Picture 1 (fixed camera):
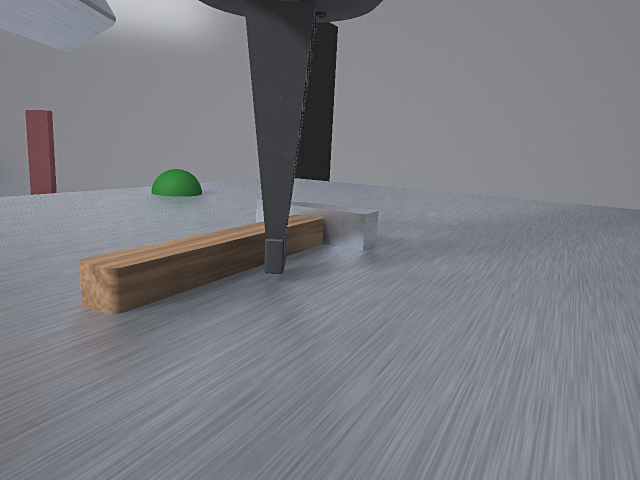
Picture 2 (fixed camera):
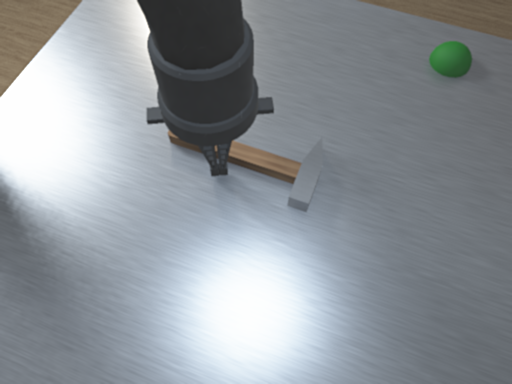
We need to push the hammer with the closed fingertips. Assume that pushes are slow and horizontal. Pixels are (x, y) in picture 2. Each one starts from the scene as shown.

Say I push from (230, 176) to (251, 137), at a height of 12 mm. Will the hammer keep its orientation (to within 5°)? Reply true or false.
false

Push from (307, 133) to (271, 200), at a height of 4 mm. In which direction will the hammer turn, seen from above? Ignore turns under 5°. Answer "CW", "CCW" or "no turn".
CCW

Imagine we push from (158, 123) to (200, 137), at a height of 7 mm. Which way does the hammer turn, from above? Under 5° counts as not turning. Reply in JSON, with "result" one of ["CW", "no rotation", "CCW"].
{"result": "no rotation"}
